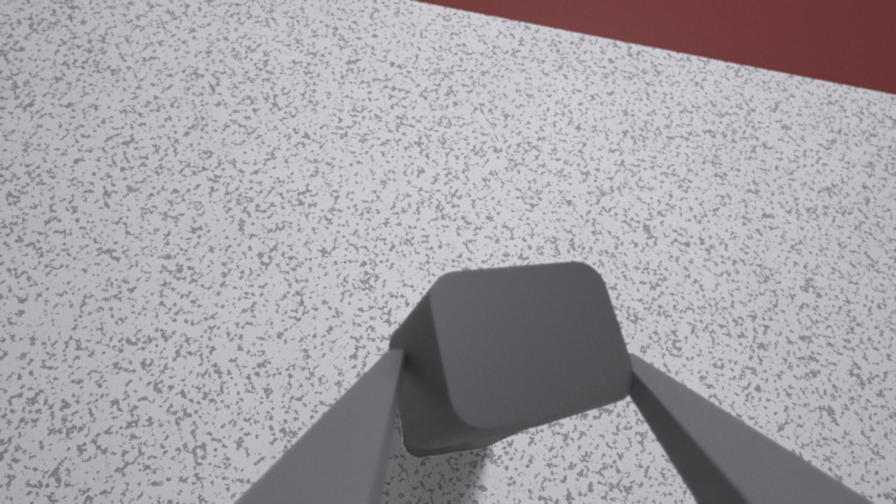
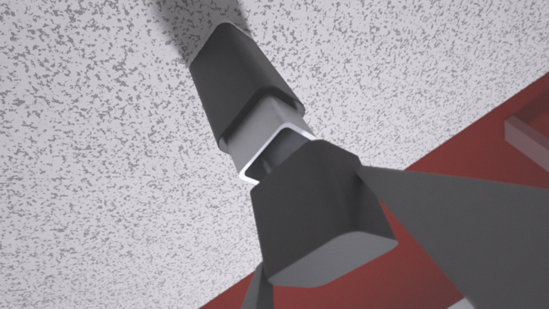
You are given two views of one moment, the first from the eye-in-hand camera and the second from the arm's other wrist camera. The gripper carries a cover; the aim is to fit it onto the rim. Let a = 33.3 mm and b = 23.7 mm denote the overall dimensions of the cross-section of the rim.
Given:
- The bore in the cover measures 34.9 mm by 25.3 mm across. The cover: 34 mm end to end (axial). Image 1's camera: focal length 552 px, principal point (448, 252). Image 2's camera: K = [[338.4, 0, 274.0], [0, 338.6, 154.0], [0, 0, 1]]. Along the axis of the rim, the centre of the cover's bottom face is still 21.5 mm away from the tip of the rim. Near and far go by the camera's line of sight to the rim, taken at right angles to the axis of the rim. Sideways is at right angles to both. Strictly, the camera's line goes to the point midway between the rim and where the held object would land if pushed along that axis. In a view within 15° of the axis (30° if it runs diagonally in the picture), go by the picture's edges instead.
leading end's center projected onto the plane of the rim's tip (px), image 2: (282, 142)
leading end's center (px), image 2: (303, 176)
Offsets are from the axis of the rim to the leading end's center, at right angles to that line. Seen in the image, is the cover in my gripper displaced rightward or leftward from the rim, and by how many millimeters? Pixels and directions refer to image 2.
Rightward, 5 mm
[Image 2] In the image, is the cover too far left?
No
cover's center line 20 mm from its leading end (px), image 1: (506, 354)
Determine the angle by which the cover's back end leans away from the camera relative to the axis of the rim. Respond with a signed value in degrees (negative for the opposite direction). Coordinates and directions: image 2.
6
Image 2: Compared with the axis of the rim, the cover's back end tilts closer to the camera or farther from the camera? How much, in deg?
6° farther
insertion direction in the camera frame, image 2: [-0.35, -0.63, 0.69]
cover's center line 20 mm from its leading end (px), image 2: (319, 224)
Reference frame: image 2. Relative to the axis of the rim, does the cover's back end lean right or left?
left
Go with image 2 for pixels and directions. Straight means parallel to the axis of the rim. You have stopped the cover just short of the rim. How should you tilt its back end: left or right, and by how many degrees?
Right, 11°
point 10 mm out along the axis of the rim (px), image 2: (288, 174)
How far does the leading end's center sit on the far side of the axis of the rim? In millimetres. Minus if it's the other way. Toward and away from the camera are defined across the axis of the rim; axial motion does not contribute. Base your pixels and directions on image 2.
-8
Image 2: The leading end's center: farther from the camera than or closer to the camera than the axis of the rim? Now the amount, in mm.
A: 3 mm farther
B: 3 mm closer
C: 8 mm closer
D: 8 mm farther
C
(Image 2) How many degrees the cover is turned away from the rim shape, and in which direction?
4° counterclockwise
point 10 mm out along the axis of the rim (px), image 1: (491, 361)
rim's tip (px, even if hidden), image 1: (484, 369)
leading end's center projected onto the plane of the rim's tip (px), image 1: (460, 391)
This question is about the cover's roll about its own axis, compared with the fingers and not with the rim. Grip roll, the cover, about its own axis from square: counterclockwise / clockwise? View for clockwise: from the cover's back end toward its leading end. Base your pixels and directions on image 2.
counterclockwise
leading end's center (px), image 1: (472, 376)
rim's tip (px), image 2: (279, 158)
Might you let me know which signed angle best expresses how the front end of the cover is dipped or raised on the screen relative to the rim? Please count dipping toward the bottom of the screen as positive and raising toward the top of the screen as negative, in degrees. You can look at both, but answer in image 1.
+2°
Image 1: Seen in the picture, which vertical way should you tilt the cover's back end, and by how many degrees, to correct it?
Down, 2°
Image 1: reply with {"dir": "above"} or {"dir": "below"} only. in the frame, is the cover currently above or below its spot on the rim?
{"dir": "below"}
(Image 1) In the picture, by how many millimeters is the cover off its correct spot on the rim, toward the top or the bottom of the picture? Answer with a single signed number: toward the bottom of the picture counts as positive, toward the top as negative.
+6 mm
